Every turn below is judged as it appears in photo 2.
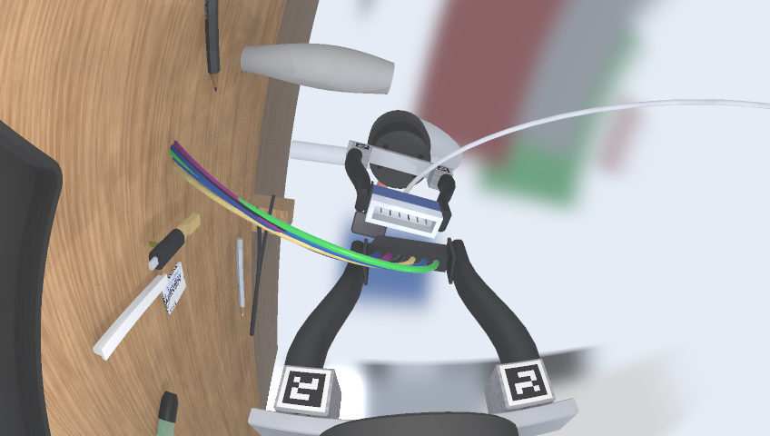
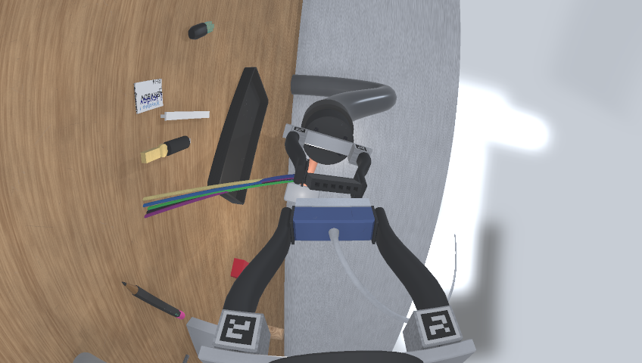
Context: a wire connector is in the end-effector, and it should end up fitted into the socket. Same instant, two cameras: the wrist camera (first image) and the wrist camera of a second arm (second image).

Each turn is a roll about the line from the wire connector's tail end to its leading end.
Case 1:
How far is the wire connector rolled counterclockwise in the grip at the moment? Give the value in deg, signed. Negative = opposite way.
6.5

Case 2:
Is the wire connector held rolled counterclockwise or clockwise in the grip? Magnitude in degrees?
counterclockwise, 6.5°
